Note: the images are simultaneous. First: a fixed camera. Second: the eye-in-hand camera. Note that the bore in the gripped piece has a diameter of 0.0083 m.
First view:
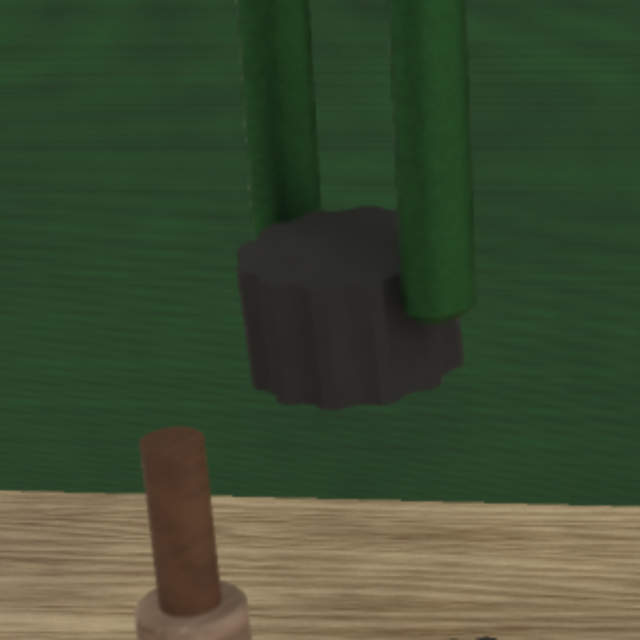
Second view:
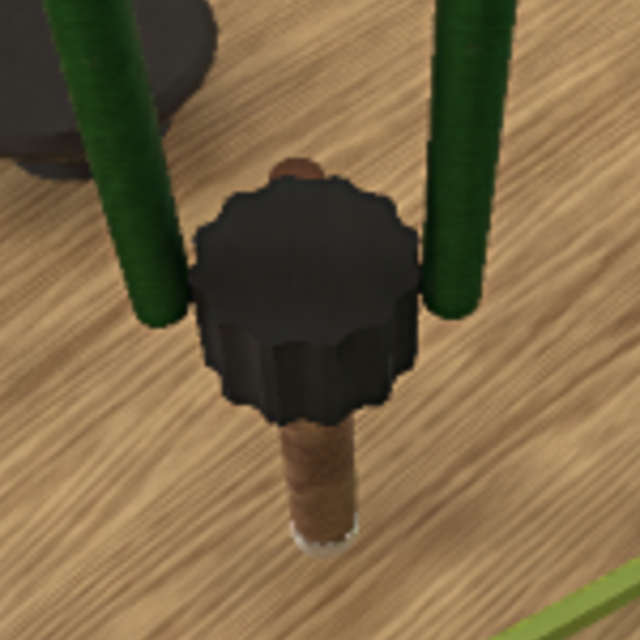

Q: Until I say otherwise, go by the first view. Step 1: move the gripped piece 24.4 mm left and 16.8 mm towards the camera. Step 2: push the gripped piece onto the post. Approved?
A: Yes. It's already straight, so go ahead.
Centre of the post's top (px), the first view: [171, 440]
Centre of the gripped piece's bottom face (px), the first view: [357, 363]
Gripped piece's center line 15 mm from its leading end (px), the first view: [344, 257]
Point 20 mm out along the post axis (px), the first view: [154, 290]
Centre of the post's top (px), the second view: [296, 177]
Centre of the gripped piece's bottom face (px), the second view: [310, 338]
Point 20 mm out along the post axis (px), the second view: [288, 75]
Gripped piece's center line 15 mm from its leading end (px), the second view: [305, 263]
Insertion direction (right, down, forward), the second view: [0.01, 0.37, 0.93]
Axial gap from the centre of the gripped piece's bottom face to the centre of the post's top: 0.7 mm
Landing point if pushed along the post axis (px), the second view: [310, 341]
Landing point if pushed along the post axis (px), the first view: [358, 368]
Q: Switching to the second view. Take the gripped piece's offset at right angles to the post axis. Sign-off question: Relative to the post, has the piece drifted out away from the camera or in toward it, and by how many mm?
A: In toward the camera, 29.6 mm
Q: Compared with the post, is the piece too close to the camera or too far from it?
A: Too close
